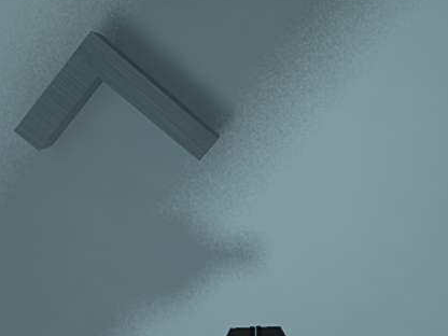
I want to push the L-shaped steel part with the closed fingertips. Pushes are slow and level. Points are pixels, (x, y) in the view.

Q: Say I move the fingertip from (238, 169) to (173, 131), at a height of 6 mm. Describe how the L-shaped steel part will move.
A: It slides along with almost no turn.

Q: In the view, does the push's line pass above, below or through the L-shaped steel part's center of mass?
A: Through it

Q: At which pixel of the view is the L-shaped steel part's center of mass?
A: (116, 99)
